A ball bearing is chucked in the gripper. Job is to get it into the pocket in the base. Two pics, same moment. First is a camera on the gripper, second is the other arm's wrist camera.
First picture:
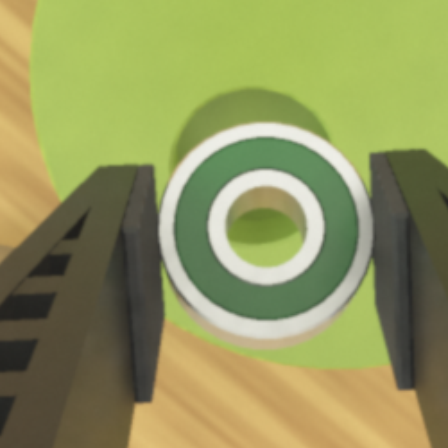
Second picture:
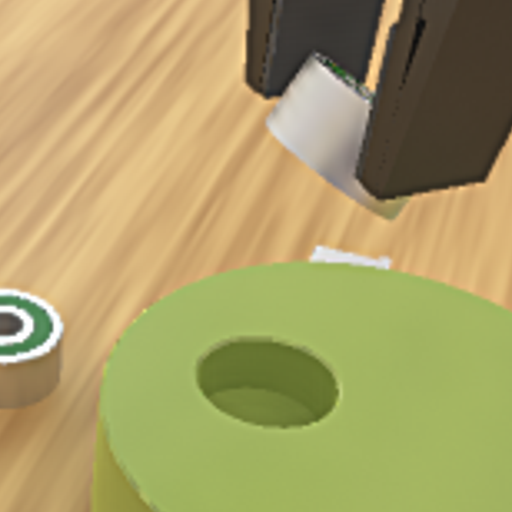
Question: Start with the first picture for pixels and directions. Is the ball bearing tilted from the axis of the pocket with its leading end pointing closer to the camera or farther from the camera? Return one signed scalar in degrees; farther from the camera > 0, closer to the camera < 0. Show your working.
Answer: Leading end at (264, 245)
10 mm back along its center line: (266, 226)
If it were straight, that would be at (265, 281)
The difference has a component of 49.2 px closer to the camera
At about 9.45 px/mm, that's 49.2 / 9.45 = 5.2 mm
Its tail end leans asin(5.2 / 10) = 31° that way, so its leading end points farther from the camera
Answer: +31

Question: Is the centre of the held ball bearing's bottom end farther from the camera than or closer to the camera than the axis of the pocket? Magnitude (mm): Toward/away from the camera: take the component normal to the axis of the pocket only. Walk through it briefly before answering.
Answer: The first picture: leading end at (264, 245), pocket at (253, 168)
The second picture: leading end at (330, 170), pocket at (268, 379)
Let g be the gap along the axis, d the offset away from the first picture's camera, and s the offset to the right in the first picture
s ≈ 0.8 mm
In the first picture it looks 8.3 mm out along the axis: 0.3 g + 0.96 d - 0.01 s = 8.3
In the second picture it looks 28.9 mm out along the axis: 0.8 g - 0.36 d - 0.47 s = 28.9
Solving: g = 35.5 mm, d = -2.4 mm
Answer: closer, 2.4 mm

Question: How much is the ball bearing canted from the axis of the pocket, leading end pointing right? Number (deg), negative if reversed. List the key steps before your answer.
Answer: Leading end at (264, 245)
10 mm back along its center line: (266, 226)
If it were straight, that would be at (265, 281)
The difference has a component of 2.5 px right
At about 9.98 px/mm, that's 2.5 / 9.98 = 0.3 mm
Its tail end leans asin(0.3 / 10) = 2° that way, so its leading end points left
Answer: -2

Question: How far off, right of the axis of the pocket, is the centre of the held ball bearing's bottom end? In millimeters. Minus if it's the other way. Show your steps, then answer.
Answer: Leading end at (264, 245), pocket at (253, 168)
Gap along the axis ≈ 35.5 mm
Pushed straight in, it lands at (259, 152)
Its miss has a component of 6.1 px right
Scale that way ≈ 7.3 px/mm
Offset = 6.1 / 7.3 = 0.8 mm
Answer: +0.8

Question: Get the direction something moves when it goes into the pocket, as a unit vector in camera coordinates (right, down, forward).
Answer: [0.01, -0.19, 0.98]

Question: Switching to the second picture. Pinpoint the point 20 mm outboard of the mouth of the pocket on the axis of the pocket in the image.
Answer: (291, 268)

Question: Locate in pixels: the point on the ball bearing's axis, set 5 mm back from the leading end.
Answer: (353, 138)

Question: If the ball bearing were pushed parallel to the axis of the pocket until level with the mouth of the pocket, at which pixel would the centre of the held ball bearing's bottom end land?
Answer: (283, 379)
